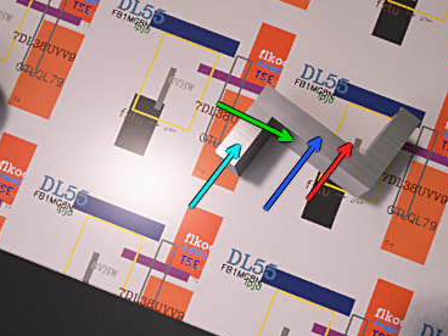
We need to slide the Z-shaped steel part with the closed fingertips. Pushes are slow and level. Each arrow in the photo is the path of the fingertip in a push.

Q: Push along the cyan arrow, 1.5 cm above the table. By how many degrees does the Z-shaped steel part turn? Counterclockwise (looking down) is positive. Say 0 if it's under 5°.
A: -12
